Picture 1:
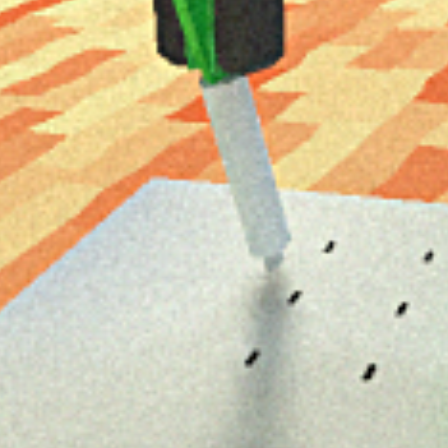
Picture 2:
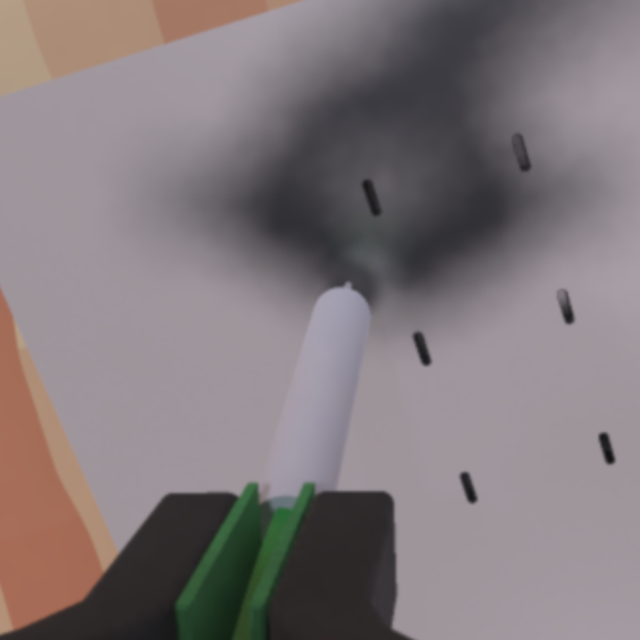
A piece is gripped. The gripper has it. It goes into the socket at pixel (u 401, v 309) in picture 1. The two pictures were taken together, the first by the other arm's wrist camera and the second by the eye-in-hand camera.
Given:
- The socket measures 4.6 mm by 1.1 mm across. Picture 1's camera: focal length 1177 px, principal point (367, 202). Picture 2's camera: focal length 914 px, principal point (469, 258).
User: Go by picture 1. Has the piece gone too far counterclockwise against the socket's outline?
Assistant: No

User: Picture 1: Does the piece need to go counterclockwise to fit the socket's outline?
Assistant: Yes

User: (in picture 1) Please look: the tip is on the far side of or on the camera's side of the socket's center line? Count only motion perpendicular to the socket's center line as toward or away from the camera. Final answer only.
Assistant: far side

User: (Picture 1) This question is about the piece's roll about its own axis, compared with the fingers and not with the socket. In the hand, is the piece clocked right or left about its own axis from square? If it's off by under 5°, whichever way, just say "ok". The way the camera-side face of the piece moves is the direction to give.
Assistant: left

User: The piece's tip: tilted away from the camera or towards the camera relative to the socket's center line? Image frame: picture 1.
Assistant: away

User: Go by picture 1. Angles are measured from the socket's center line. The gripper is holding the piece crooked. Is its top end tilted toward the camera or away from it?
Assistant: toward
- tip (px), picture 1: (276, 265)
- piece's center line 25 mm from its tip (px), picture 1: (243, 152)
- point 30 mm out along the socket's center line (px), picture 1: (399, 145)
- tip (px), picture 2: (347, 295)
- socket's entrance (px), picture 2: (565, 306)
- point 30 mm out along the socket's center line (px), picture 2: (602, 398)
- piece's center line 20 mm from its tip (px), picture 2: (323, 391)
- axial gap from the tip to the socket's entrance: 1 mm
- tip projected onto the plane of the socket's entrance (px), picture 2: (347, 294)
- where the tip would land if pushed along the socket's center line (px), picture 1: (276, 268)

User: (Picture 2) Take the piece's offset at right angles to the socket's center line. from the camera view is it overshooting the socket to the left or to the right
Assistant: to the left

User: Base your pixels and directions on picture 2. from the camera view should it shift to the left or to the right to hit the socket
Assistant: to the right

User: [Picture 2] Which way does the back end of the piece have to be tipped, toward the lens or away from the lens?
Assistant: Toward the lens
